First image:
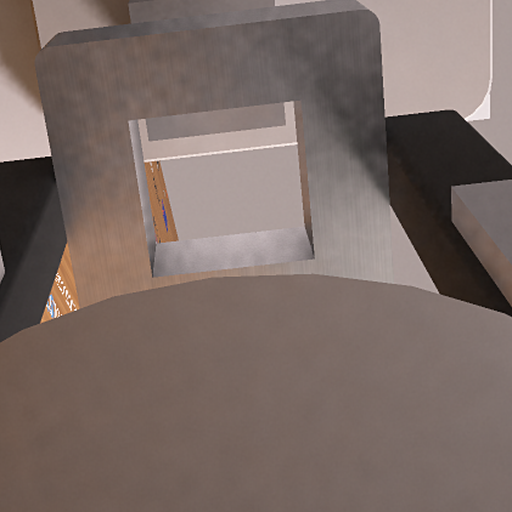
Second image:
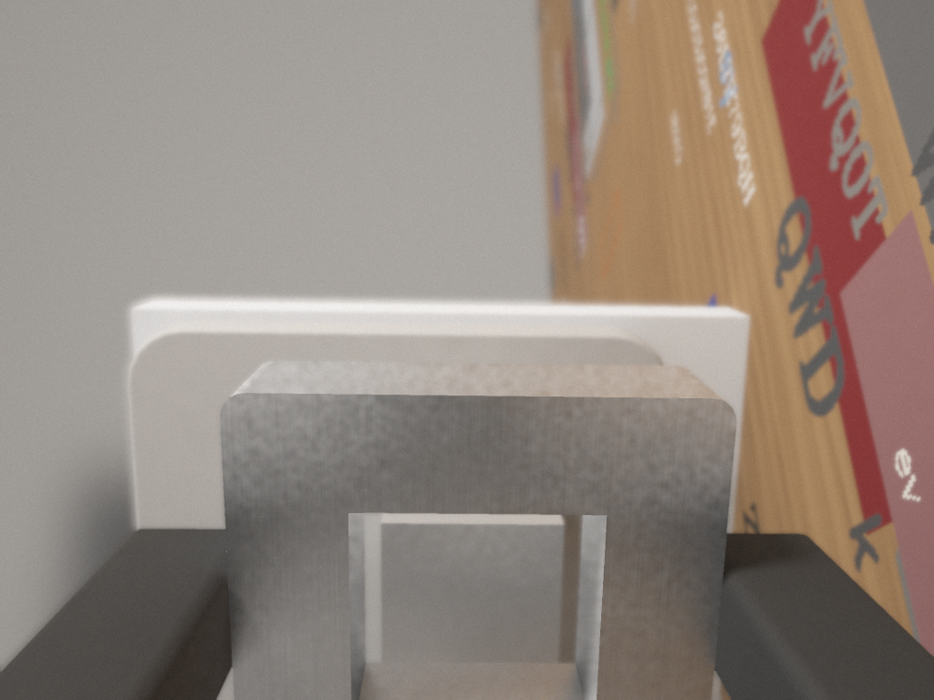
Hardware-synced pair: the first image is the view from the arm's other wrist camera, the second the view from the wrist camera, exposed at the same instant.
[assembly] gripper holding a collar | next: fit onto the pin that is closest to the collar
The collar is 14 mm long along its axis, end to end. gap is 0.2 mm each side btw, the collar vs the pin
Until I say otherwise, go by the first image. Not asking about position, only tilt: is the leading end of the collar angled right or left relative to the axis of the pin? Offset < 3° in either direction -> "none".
none
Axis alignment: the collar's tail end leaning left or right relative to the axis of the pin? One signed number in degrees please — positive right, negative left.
0
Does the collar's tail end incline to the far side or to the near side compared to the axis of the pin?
Near side
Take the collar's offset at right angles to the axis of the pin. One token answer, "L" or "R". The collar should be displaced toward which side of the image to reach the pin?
L
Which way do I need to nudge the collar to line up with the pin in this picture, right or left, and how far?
Left, 0.9 mm
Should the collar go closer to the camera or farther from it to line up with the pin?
Closer
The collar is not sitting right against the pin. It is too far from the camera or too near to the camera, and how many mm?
Too far from the camera, by 13.3 mm.
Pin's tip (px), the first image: (209, 66)
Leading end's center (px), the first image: (221, 164)
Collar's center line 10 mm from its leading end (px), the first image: (223, 183)
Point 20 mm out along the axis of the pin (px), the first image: (210, 94)
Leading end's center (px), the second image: (472, 566)
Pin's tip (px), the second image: (471, 608)
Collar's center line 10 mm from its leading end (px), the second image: (474, 610)
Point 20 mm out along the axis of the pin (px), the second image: (474, 694)
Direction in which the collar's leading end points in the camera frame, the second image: [-0.02, -0.22, 0.98]
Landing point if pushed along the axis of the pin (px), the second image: (470, 517)
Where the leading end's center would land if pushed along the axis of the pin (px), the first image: (219, 137)
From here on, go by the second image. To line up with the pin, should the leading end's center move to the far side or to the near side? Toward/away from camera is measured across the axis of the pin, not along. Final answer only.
Far side
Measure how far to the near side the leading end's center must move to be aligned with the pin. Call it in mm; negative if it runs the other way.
-13.4
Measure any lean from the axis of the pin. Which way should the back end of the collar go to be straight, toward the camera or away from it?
Toward the camera, by 2°.
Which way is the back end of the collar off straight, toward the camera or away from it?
Away from the camera, by 2°.
